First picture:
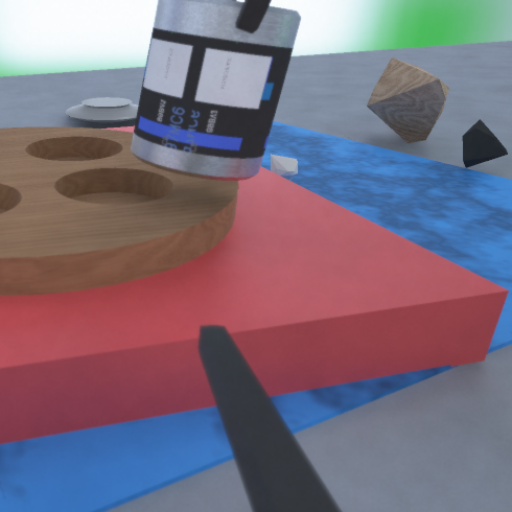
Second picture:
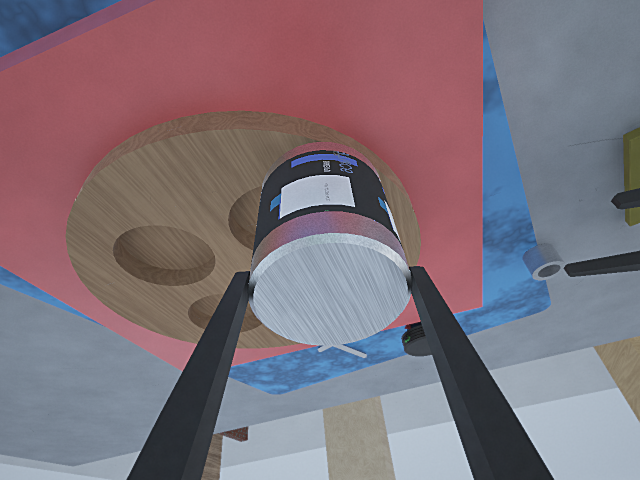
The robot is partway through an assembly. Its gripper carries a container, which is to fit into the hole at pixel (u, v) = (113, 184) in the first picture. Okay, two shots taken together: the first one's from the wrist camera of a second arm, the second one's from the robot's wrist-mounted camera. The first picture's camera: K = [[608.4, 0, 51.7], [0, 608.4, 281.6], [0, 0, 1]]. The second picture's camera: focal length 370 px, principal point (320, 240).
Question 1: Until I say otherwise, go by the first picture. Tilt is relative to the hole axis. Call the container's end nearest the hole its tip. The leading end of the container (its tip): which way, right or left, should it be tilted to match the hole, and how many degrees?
Right, 8°
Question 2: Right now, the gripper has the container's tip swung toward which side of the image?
Left
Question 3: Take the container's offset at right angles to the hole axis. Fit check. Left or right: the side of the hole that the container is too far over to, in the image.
Right
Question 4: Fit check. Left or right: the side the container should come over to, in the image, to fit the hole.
Left
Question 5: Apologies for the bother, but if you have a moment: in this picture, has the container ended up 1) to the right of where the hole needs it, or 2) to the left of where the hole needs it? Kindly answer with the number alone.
1
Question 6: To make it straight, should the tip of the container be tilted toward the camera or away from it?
The tip should be tilted 3° away from the camera.
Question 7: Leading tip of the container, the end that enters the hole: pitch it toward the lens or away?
Away
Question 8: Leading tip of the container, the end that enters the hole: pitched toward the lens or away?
Toward the lens
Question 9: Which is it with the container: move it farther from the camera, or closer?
Move it farther from the camera, 19.1 mm.
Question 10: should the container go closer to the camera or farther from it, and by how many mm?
farther from the camera, 19.1 mm
